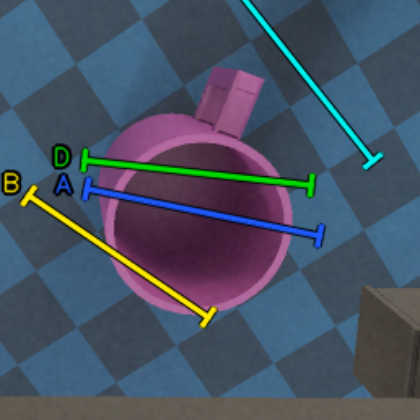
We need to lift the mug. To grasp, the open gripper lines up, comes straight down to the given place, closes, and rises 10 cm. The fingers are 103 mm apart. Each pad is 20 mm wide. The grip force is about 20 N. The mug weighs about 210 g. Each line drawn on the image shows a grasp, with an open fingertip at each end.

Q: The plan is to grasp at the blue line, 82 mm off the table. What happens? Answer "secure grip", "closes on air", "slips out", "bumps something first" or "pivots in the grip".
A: secure grip
